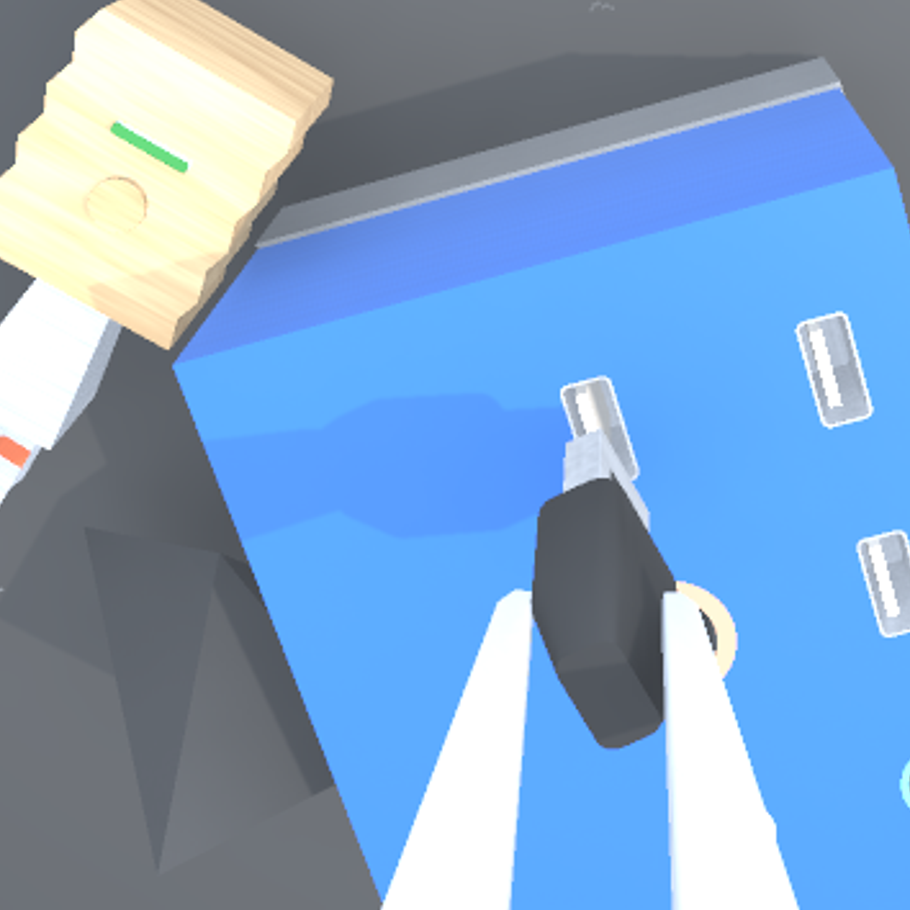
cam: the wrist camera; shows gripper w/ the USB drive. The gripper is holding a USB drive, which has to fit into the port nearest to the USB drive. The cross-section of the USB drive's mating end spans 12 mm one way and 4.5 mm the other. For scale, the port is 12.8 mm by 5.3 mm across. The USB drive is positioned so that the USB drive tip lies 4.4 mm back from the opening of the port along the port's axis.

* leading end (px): [607, 477]
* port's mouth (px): [599, 433]
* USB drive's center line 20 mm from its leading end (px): [608, 603]
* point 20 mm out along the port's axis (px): [597, 543]
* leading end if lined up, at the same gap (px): [599, 454]
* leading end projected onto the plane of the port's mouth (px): [607, 455]

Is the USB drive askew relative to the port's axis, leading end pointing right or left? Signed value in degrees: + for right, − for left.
-1

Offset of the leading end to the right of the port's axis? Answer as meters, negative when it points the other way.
0.001

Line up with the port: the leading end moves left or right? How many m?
0.001 m left

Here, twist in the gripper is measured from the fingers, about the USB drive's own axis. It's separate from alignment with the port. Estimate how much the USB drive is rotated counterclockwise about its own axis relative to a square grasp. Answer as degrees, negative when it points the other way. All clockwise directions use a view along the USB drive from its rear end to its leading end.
28

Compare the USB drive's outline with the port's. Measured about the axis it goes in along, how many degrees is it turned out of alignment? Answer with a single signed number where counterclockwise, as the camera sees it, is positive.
+11 degrees

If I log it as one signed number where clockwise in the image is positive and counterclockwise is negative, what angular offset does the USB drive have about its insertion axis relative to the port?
-11°

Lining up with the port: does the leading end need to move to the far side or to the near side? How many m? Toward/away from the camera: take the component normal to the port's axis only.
0.003 m to the near side

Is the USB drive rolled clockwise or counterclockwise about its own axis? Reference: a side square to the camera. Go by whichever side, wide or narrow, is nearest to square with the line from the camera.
counterclockwise

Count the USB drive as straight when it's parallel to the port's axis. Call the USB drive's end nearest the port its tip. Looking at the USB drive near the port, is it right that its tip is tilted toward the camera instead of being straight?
Yes

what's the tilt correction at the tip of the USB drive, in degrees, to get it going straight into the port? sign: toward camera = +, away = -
-2°
